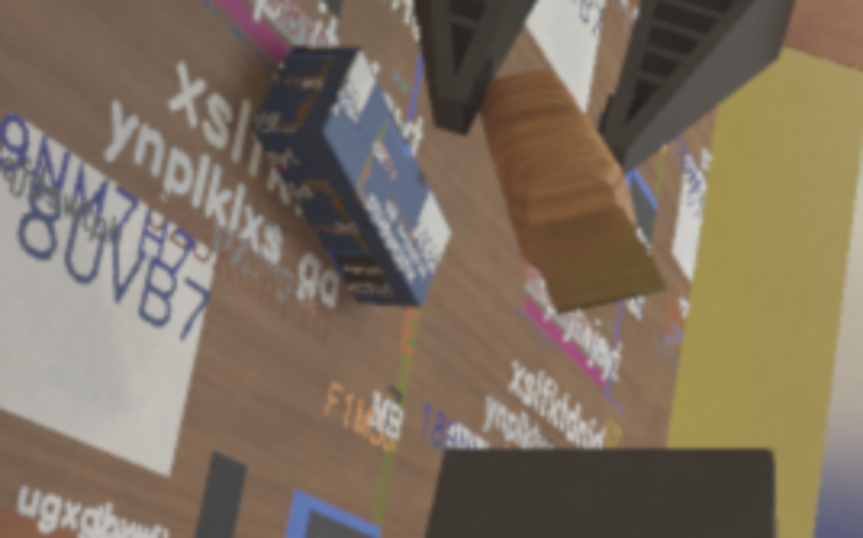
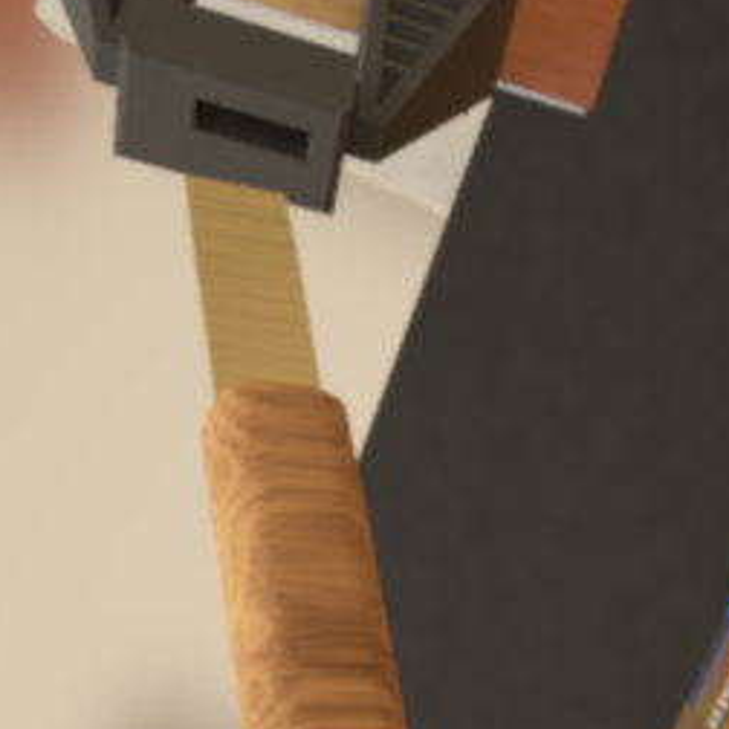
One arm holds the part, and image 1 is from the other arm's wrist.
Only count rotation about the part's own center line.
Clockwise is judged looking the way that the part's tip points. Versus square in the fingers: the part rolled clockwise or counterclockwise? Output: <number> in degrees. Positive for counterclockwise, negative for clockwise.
-25.3

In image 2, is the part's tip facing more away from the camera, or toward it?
away

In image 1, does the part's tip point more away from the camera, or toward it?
toward
